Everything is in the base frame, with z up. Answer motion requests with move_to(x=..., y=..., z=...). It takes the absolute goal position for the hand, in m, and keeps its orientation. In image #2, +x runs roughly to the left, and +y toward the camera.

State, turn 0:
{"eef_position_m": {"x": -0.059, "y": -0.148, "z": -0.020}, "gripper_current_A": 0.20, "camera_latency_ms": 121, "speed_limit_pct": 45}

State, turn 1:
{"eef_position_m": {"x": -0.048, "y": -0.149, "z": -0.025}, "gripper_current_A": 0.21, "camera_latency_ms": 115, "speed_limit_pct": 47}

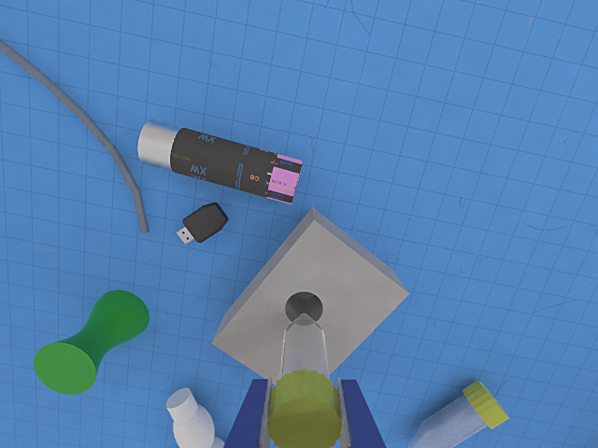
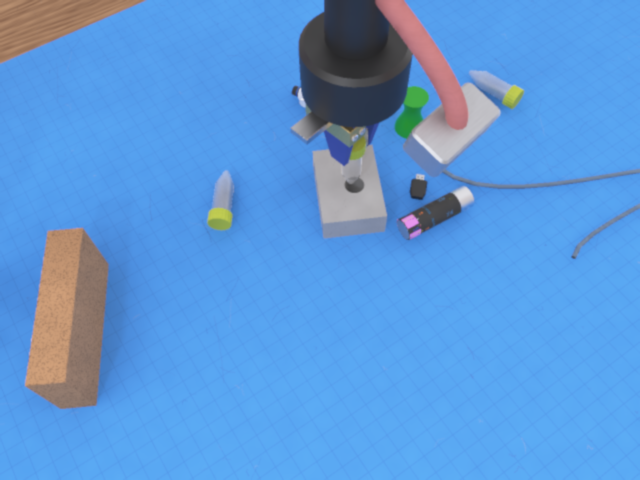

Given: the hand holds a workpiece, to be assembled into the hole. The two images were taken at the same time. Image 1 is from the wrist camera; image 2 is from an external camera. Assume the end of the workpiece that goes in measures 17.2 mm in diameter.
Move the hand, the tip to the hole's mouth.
move_to(x=-0.051, y=-0.146, z=-0.025)

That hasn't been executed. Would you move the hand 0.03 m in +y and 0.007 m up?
move_to(x=-0.048, y=-0.119, z=-0.018)

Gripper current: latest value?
0.21 A

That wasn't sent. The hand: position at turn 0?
{"x": -0.059, "y": -0.148, "z": -0.020}
